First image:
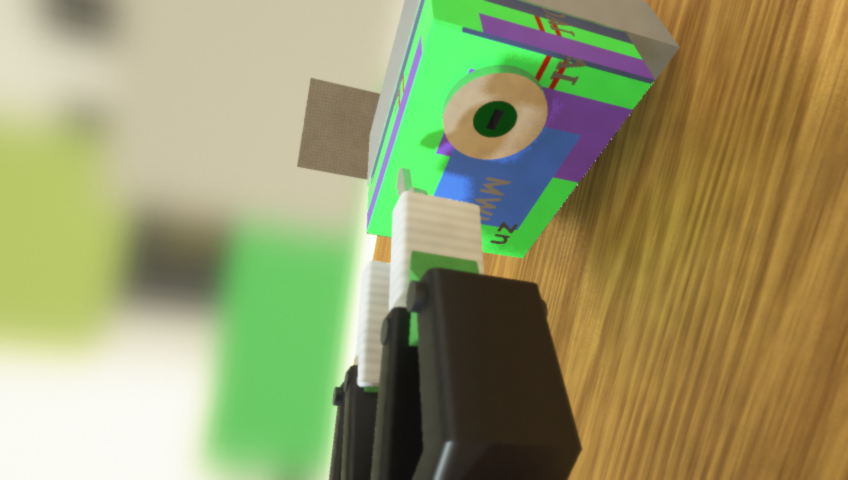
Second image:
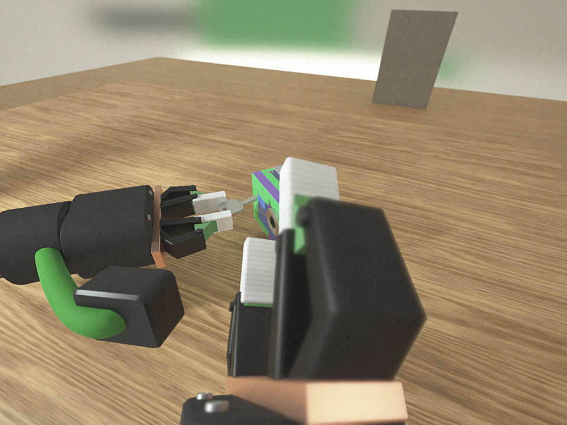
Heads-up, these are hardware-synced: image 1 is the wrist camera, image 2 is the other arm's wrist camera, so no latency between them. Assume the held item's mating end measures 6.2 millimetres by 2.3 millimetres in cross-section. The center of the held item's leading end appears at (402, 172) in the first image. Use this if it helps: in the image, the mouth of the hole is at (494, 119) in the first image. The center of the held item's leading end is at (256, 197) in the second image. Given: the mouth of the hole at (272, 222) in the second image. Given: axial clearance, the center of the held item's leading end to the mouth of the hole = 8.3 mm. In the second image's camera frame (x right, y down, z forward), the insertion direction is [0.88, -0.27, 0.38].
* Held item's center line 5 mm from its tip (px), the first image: (403, 181)
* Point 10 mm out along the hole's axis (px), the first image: (500, 143)
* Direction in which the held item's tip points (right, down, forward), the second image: [0.77, -0.37, 0.52]
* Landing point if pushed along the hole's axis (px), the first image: (402, 152)
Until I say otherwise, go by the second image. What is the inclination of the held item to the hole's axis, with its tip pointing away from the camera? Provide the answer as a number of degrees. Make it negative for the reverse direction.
+9.4
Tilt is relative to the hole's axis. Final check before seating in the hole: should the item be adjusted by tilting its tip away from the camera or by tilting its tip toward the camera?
It should be adjusted by tilting its tip 9.4° toward the camera.
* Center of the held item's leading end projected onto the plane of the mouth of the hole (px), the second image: (264, 195)
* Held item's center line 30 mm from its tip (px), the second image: (230, 208)
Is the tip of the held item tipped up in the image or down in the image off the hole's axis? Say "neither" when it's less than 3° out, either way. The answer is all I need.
Up
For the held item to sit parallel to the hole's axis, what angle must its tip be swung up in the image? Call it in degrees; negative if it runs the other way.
-7.3
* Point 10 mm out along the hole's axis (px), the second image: (263, 225)
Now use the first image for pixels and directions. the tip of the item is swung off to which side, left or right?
left
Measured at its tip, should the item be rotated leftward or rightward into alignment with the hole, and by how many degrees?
Rightward, 4.5°
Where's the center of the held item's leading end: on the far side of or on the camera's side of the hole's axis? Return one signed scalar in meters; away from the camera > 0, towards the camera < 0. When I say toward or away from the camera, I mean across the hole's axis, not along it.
+0.0074
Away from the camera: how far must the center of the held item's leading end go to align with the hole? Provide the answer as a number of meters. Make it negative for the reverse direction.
-0.0074
